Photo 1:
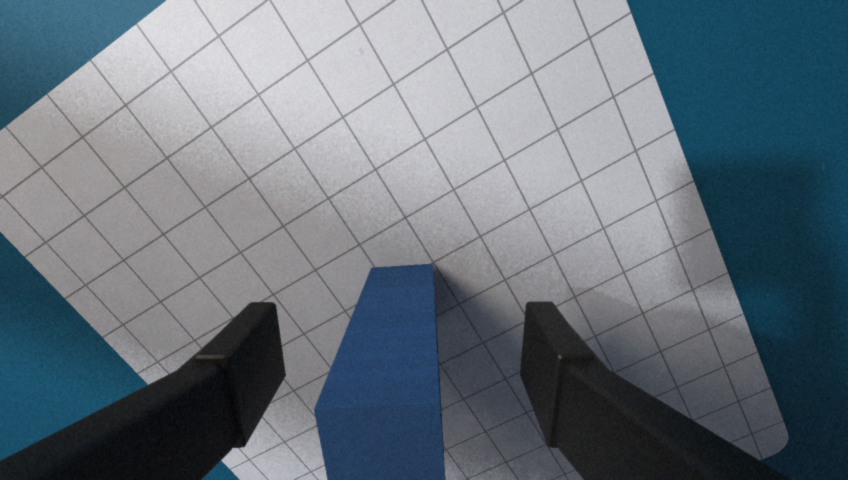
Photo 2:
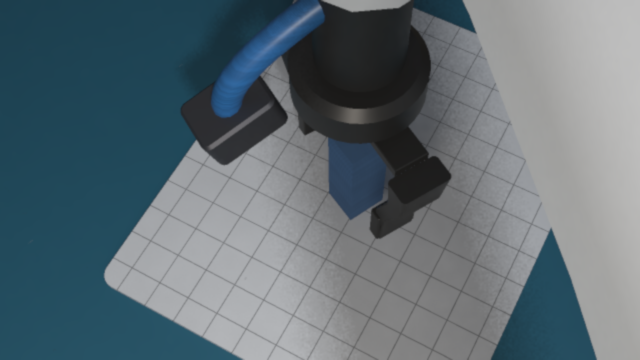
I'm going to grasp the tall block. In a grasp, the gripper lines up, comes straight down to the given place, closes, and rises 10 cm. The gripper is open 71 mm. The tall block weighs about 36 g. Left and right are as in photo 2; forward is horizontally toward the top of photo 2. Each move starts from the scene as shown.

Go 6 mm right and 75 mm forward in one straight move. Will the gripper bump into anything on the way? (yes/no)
yes

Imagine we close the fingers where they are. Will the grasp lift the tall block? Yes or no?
Yes

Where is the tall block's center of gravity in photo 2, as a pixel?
(357, 169)

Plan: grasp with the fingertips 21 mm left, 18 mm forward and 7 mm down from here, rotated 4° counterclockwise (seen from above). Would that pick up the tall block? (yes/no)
no

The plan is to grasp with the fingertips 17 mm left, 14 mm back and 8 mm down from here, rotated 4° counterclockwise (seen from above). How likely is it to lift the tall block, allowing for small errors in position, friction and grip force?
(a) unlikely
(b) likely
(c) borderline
c

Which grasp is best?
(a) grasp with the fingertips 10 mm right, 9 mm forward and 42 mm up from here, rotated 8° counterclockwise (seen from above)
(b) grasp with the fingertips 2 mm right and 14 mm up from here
(b)

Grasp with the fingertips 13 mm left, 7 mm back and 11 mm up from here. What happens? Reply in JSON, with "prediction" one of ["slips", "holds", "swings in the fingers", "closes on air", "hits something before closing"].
{"prediction": "holds"}

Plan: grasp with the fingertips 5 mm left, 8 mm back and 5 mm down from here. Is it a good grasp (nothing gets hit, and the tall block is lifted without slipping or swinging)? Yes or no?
Yes

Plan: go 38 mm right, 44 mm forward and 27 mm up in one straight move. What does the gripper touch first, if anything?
Nothing

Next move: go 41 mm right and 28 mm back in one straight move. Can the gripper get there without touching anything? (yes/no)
no
